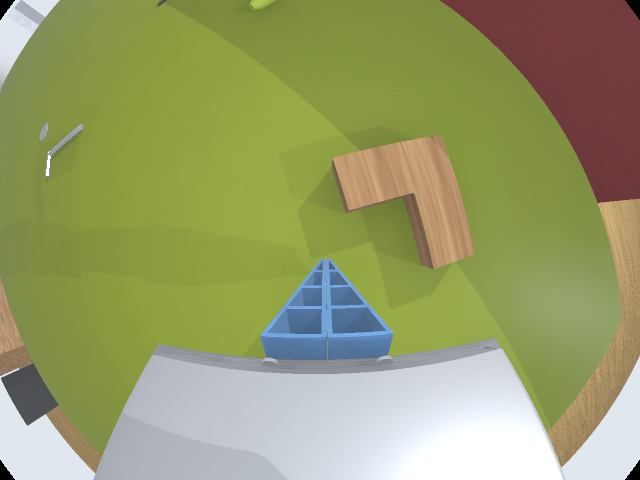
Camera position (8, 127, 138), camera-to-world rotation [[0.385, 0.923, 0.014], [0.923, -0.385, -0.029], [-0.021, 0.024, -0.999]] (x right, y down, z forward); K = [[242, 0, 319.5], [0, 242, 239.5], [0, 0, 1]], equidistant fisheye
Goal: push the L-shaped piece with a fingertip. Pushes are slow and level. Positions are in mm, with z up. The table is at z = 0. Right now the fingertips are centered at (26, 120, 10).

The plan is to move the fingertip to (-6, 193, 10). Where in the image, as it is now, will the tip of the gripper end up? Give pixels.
(421, 168)

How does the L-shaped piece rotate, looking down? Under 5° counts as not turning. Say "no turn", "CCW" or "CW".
CW
